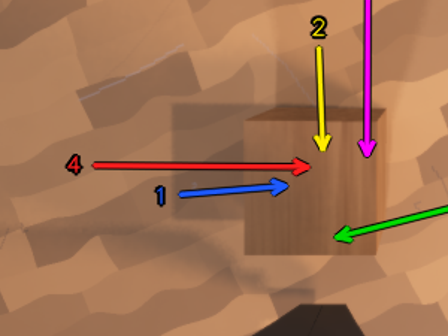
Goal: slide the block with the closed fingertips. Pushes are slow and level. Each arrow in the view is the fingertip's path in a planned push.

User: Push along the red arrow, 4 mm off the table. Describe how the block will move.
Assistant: It slides along with almost no turn.

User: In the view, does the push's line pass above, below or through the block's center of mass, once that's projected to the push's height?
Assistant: Through it

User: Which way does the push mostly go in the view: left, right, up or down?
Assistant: right

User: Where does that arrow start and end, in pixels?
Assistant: From (95, 165) to (307, 167)
